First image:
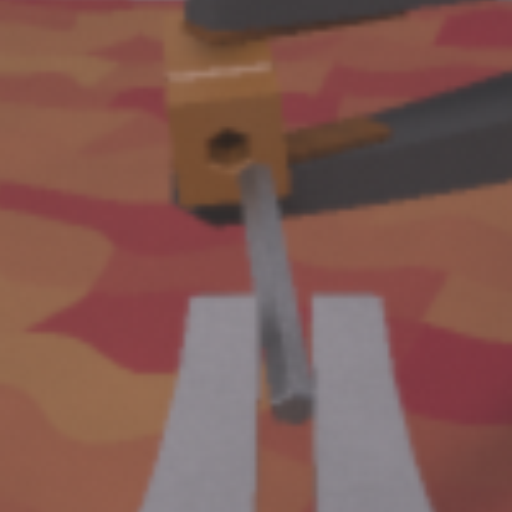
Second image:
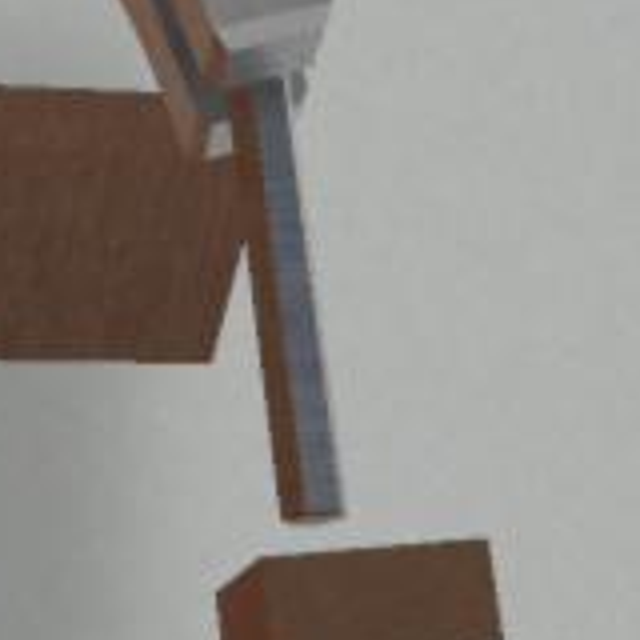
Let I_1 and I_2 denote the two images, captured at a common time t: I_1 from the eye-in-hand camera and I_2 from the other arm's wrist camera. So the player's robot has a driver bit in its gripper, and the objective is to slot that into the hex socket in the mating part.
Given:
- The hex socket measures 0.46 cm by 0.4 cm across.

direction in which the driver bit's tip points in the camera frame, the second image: [0.11, 0.95, -0.29]
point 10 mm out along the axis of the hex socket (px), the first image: (236, 204)
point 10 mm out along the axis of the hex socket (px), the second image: (321, 378)
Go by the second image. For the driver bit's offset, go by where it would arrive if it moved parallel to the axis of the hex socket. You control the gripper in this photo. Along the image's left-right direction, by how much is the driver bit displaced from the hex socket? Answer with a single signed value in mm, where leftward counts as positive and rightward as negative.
+1.3 mm
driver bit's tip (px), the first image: (255, 176)
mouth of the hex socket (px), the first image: (229, 151)
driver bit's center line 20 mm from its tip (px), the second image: (266, 152)
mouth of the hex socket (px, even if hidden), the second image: (346, 565)
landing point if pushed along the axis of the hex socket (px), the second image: (320, 561)
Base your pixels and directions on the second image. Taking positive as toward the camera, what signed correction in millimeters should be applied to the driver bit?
-2.6 mm
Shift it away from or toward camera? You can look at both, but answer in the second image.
Away
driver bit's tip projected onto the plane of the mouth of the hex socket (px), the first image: (253, 166)
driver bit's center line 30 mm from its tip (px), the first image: (288, 372)
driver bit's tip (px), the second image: (314, 520)
